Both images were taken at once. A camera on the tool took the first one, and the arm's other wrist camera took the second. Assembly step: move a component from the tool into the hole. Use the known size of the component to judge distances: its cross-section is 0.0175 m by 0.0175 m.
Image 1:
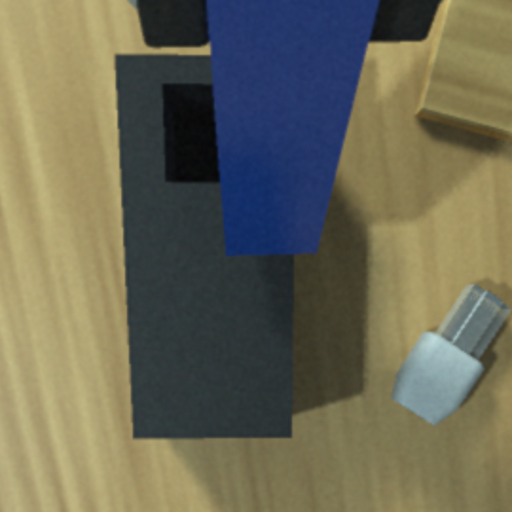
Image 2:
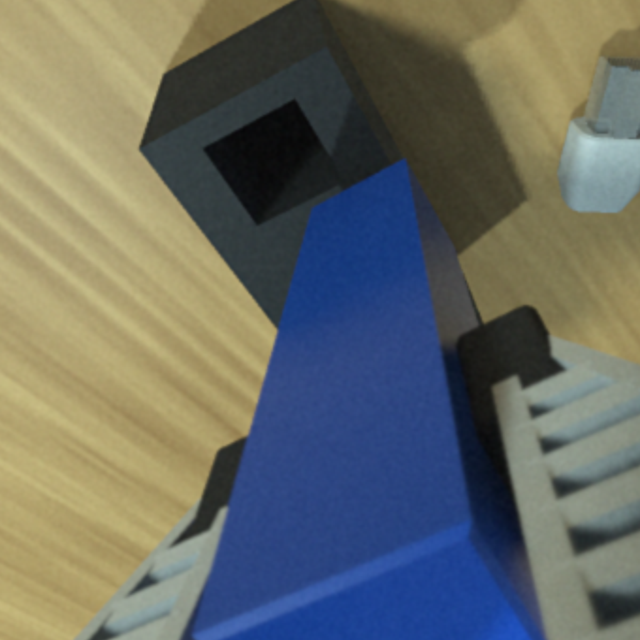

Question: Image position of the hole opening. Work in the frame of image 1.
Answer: (208, 134)
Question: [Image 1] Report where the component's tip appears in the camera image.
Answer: (269, 210)
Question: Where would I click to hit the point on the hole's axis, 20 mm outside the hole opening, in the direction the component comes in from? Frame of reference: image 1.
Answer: (203, 104)
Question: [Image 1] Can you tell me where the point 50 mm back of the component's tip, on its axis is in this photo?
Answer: (281, 34)
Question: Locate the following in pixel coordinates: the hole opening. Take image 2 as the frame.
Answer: (275, 165)
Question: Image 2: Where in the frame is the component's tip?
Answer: (383, 226)
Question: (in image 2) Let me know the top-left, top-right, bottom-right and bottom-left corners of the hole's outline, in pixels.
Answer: (201, 148), (295, 98), (345, 181), (257, 226)
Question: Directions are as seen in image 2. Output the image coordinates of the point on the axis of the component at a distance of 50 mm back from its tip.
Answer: (389, 381)
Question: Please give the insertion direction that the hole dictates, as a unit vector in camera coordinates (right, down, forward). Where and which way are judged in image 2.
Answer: [-0.09, -0.53, 0.85]
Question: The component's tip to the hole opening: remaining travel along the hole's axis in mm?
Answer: 8.4 mm
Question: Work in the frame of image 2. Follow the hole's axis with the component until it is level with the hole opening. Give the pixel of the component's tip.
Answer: (376, 201)
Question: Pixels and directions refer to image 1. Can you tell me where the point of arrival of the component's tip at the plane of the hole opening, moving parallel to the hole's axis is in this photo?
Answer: (267, 216)
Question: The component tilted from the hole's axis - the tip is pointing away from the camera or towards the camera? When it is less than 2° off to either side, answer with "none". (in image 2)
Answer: away
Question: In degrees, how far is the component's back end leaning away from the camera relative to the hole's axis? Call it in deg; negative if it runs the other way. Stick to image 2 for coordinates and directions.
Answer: -14.7
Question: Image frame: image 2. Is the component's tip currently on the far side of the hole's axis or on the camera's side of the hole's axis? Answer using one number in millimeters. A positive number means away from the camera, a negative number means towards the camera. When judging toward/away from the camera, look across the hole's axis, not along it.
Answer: 10.3
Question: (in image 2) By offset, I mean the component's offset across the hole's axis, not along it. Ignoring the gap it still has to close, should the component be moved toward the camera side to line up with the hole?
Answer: Yes
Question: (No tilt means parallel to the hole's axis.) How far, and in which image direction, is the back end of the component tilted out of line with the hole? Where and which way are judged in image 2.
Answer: 5.8° to the left
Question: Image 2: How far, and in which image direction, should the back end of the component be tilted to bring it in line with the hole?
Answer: 5.8° to the right
